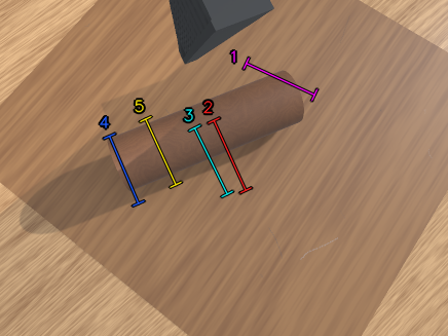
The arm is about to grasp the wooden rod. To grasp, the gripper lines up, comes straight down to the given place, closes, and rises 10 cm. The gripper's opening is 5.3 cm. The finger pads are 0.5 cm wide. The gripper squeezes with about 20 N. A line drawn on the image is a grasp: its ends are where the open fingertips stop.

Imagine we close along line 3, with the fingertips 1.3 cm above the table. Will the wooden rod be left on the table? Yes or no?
Yes
